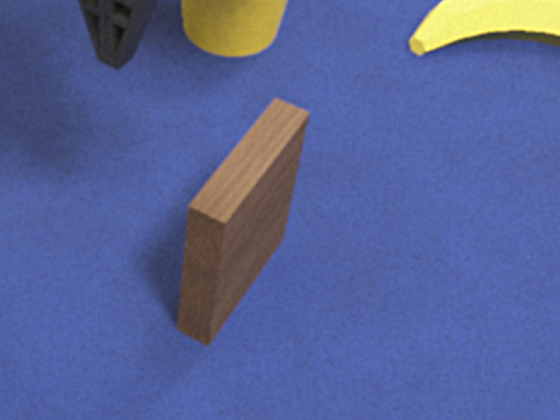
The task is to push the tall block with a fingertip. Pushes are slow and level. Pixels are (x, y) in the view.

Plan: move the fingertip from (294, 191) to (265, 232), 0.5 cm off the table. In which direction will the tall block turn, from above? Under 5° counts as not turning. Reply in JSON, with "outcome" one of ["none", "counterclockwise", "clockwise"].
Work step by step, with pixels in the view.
In the view, it goes mostly down.
The center of mass is at (241, 224). Projected to the push's height, it's at (233, 276).
The push's line passes through the center of mass.
Pushing down, through the center of mass, slides it with almost no turn.
Answer: {"outcome": "none"}
